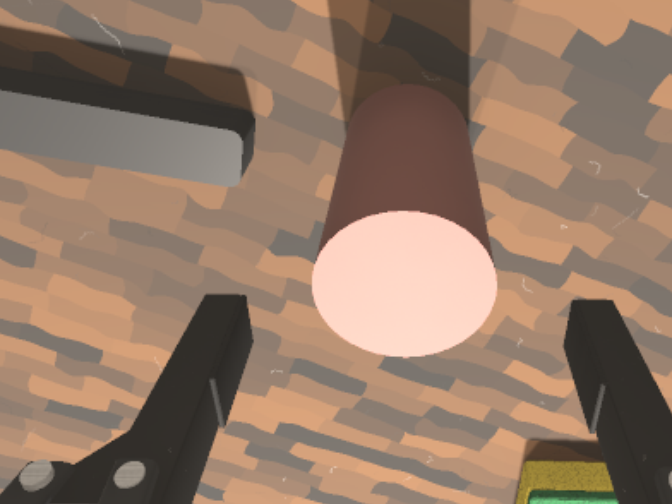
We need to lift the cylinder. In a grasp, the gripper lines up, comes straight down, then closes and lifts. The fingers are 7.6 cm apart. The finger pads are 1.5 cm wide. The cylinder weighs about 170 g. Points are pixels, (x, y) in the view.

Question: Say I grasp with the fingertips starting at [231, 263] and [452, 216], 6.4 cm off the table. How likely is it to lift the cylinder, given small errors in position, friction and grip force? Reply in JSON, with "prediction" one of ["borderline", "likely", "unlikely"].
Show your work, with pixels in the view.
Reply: Way in: a finger hits the cylinder at [454, 256].
Answer: {"prediction": "unlikely"}
